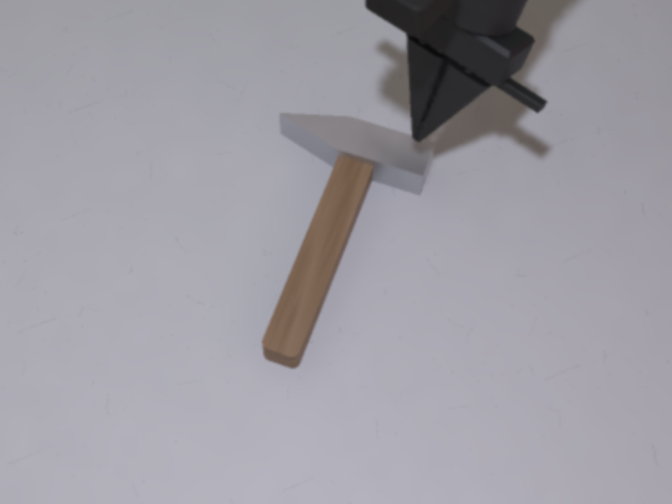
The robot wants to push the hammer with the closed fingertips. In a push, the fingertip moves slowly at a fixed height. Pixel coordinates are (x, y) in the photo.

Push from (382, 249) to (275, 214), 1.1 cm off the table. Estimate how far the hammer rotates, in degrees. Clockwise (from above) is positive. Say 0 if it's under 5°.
44
